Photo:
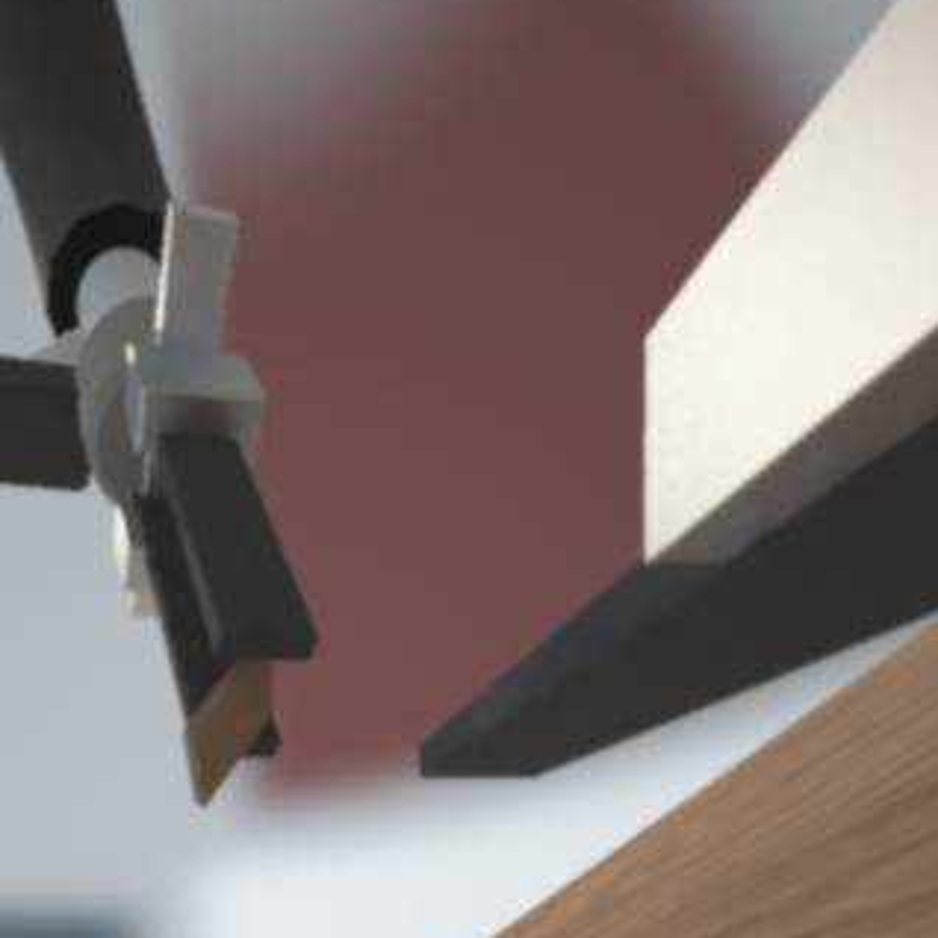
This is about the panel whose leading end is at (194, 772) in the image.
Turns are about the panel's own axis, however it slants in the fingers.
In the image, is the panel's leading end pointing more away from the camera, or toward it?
Toward
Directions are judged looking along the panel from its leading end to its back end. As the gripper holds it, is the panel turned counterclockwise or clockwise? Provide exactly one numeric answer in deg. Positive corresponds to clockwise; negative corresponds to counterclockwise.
-13
